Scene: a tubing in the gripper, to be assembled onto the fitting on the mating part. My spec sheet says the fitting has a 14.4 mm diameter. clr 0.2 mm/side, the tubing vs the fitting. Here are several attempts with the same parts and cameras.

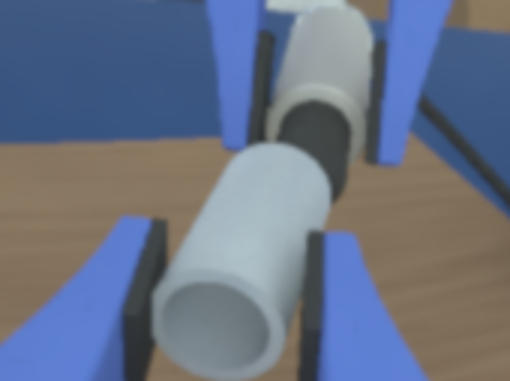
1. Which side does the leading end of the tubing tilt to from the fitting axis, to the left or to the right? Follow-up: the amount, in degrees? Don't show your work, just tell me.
5 degrees right
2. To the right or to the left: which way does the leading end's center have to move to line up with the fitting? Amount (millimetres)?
5 mm right
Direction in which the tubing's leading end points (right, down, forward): [0.22, -0.24, 0.95]

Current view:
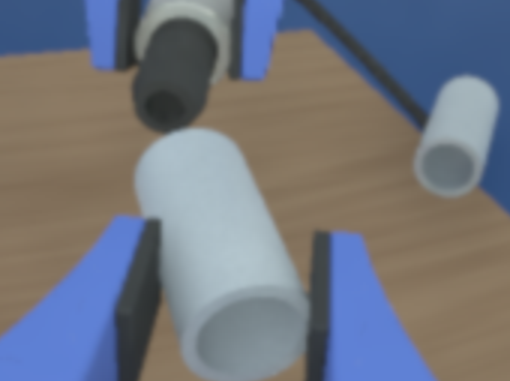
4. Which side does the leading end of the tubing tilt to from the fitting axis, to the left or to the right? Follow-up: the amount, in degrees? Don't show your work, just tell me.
19 degrees left
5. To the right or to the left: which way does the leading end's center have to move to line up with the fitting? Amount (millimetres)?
7 mm left
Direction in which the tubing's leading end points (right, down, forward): [-0.26, -0.36, 0.90]

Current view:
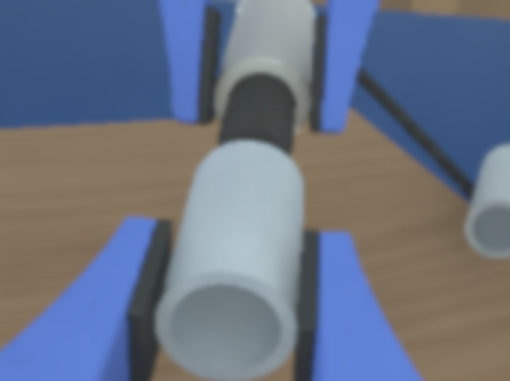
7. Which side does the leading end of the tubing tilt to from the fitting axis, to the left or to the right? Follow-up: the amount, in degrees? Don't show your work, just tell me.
0 degrees
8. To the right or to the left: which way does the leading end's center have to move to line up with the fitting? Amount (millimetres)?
0 mm
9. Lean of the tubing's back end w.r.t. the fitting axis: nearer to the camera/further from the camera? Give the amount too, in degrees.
0 degrees
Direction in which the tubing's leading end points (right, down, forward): [0.07, -0.25, 0.97]

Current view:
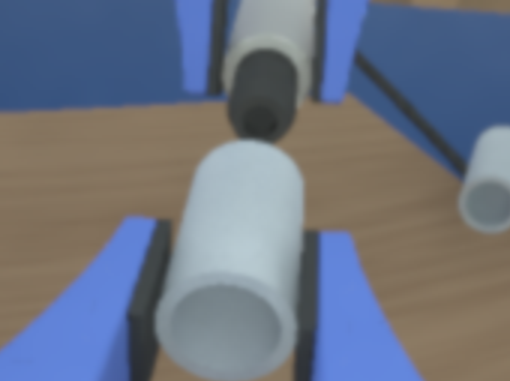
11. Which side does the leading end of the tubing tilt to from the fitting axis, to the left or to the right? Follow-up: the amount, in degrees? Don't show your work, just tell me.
0 degrees
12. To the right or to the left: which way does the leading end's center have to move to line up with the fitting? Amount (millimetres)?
0 mm
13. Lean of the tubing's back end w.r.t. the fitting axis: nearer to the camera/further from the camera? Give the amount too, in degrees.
0 degrees
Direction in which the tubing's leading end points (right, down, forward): [0.07, -0.25, 0.97]

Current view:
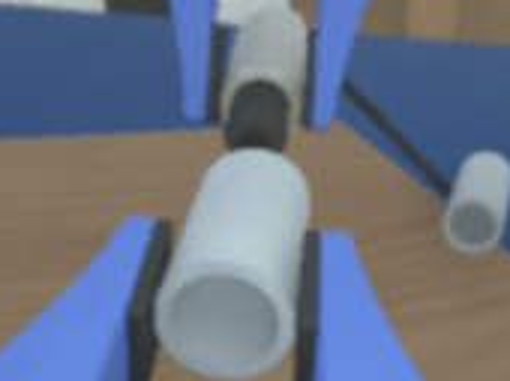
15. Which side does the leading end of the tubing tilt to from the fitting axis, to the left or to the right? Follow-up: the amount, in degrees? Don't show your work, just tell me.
2 degrees right
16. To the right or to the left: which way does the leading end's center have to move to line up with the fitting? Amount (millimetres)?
2 mm left
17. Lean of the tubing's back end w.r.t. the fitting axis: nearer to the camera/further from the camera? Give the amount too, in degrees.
2 degrees nearer
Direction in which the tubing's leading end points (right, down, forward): [0.10, -0.17, 0.98]

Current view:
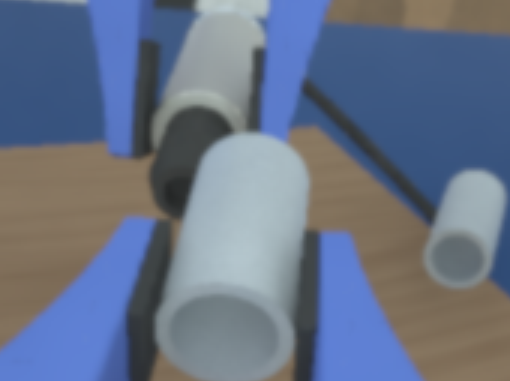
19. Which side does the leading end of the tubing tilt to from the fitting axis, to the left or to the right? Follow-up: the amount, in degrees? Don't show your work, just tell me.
1 degree right
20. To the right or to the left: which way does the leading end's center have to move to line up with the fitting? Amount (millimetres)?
11 mm left
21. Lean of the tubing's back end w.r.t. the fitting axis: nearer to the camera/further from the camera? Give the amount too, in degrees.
5 degrees further
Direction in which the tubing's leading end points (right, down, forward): [0.10, -0.32, 0.94]

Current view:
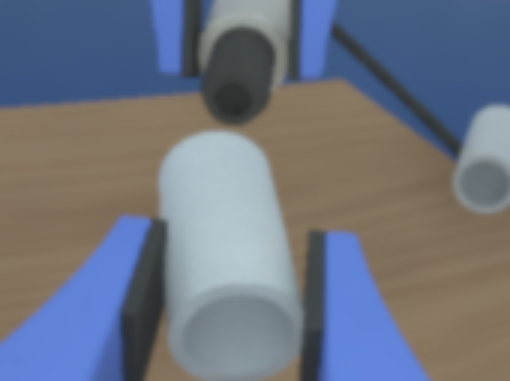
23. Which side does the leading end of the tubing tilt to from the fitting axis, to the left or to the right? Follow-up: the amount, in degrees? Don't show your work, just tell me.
12 degrees left
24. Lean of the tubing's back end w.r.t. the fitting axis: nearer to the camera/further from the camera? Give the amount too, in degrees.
3 degrees further
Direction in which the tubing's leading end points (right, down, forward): [-0.11, -0.33, 0.94]

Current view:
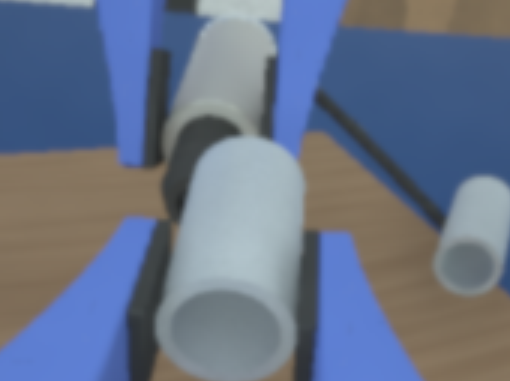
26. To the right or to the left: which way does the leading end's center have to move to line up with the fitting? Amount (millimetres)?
8 mm left
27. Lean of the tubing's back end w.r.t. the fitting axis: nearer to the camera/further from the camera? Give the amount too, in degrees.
2 degrees further
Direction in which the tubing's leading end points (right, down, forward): [0.07, -0.29, 0.95]
